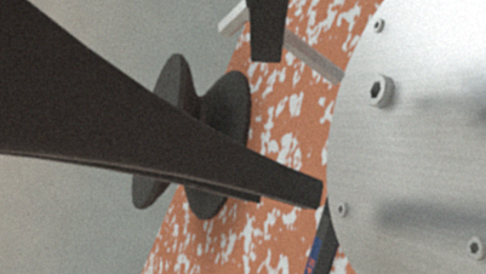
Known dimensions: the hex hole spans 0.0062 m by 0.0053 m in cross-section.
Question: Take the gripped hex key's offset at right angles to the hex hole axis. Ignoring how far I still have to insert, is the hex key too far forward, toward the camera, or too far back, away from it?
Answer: It's too far back.

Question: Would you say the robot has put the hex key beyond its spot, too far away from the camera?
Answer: Yes

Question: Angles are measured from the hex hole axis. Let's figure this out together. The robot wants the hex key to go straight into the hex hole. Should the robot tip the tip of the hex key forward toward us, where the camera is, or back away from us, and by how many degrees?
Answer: Back away from us, 4 degrees.

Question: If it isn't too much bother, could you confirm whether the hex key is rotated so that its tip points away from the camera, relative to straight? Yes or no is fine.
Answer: No

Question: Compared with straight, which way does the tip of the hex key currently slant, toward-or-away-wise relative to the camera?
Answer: Toward the camera

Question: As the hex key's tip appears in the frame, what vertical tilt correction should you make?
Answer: Tip tilted up

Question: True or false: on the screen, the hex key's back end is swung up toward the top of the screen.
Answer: True
